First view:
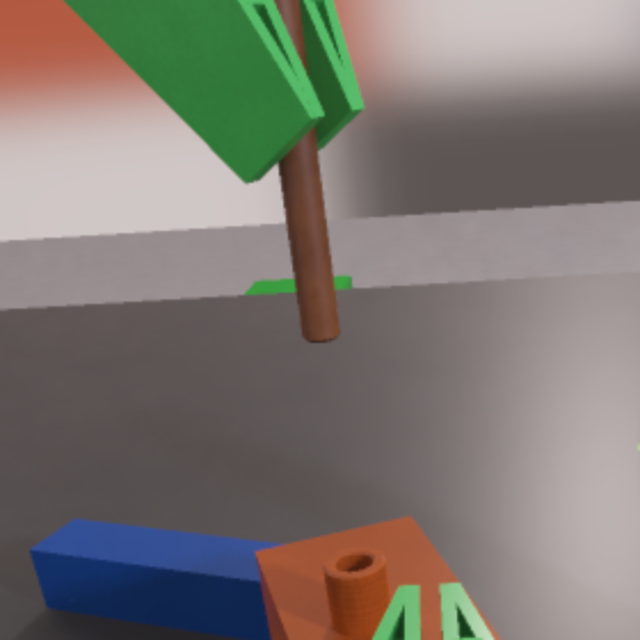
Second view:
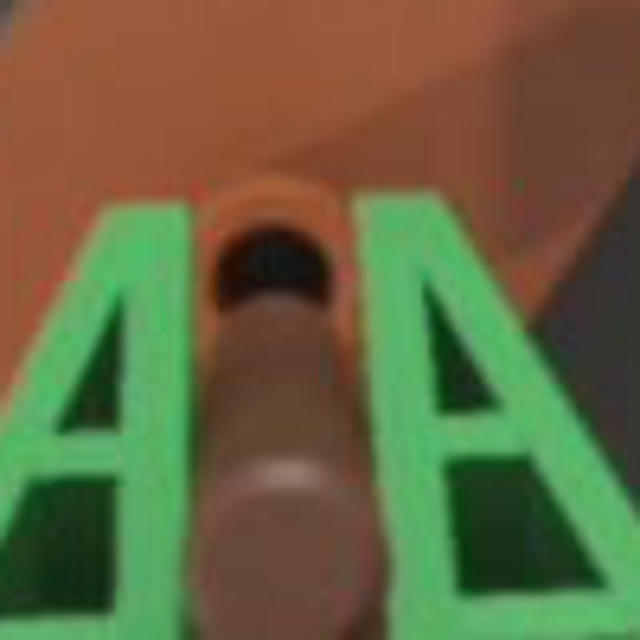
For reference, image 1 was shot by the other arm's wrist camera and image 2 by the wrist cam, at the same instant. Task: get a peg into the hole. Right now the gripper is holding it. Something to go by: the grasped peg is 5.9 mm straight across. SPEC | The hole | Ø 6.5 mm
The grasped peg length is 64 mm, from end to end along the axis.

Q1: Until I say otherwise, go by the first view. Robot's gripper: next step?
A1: It's lined up and straight, so slide it straight in.
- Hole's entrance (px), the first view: [353, 561]
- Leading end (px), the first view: [322, 338]
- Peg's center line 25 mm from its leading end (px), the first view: [299, 171]
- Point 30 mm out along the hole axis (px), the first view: [330, 398]
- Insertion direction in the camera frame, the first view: [0.07, 0.89, 0.45]
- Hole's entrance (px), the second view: [274, 286]
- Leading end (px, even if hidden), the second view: [276, 363]
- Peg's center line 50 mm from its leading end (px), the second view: [282, 507]
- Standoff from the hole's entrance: 40 mm
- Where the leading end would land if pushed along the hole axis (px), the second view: [272, 290]
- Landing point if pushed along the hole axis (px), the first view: [353, 560]
